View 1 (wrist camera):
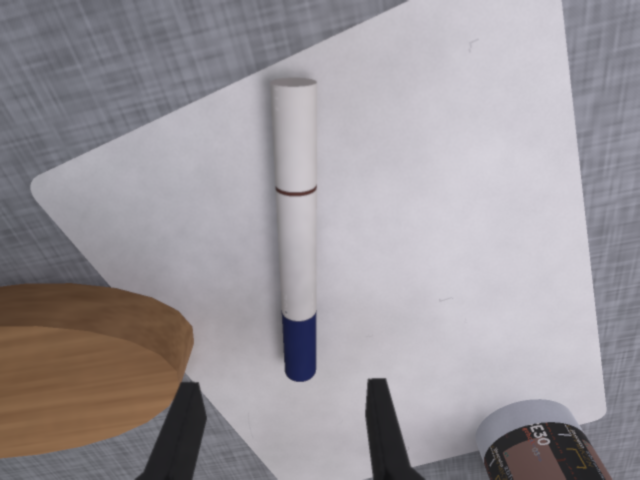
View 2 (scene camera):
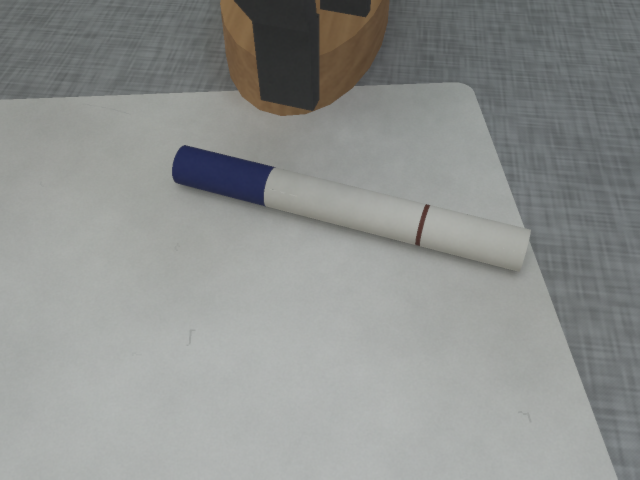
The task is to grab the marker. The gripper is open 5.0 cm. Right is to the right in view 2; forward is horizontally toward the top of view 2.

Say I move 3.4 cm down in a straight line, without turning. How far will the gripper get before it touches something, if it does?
All the way
